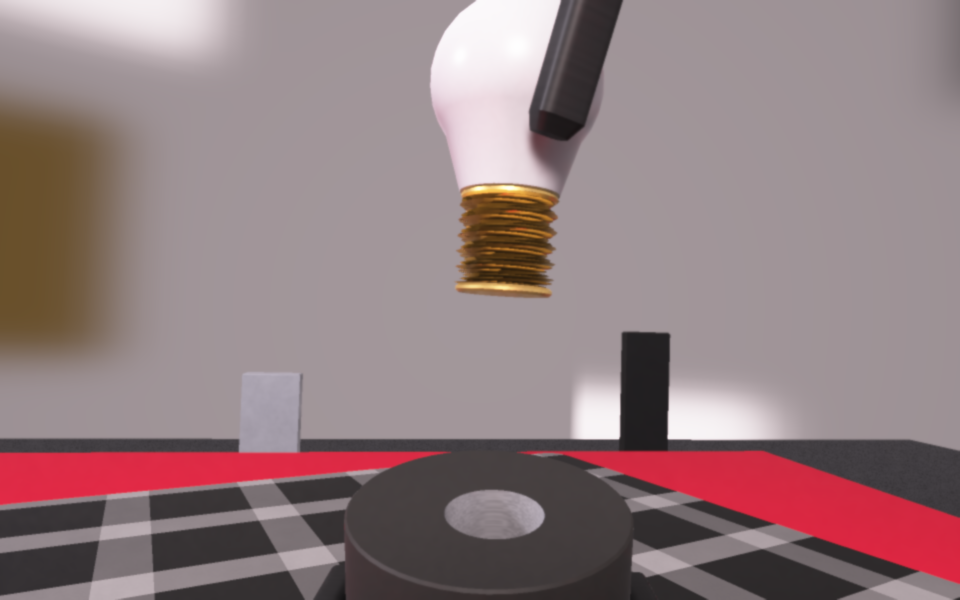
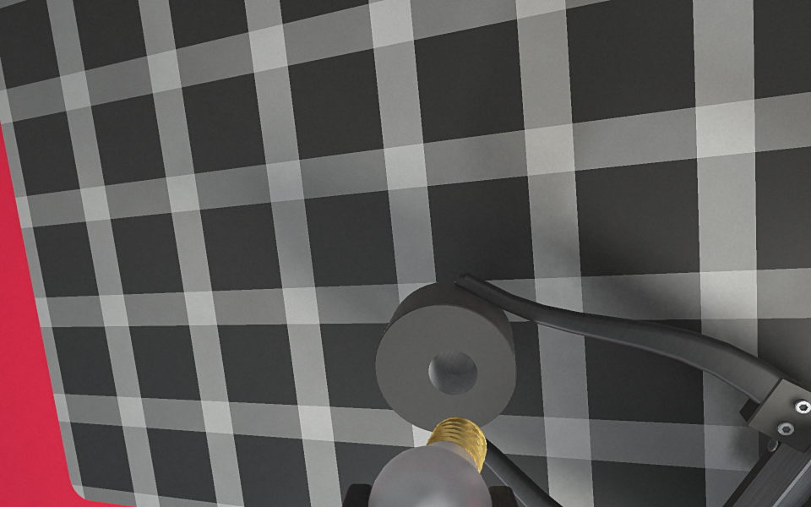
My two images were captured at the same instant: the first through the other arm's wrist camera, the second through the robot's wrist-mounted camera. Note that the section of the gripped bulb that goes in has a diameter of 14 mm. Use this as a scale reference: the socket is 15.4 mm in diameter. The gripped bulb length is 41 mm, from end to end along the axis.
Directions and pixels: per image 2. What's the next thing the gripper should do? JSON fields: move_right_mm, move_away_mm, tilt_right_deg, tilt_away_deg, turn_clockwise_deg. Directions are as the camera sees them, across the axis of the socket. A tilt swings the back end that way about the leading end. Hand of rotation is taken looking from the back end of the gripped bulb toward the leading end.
{"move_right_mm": -4.1, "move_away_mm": -0.6, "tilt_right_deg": 9, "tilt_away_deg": 6, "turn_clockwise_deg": 0}

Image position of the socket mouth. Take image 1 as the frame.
[494, 512]

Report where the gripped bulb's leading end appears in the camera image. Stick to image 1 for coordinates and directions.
[503, 294]

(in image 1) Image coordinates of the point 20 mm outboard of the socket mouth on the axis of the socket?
[496, 387]

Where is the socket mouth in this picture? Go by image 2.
[453, 372]

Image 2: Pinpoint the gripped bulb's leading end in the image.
[459, 441]

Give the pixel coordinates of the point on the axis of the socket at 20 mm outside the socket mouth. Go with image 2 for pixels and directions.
[448, 406]

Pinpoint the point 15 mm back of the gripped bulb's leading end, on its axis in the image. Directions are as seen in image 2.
[446, 473]

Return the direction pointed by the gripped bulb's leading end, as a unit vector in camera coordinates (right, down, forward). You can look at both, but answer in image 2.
[0.30, -0.12, 0.95]

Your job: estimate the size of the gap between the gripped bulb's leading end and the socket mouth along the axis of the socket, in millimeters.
35 mm

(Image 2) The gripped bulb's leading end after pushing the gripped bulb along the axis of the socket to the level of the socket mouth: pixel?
[466, 376]

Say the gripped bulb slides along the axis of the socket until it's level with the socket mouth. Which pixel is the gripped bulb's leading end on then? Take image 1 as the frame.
[499, 526]

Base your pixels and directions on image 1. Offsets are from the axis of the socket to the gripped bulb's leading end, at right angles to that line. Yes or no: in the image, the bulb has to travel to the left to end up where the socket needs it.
Yes
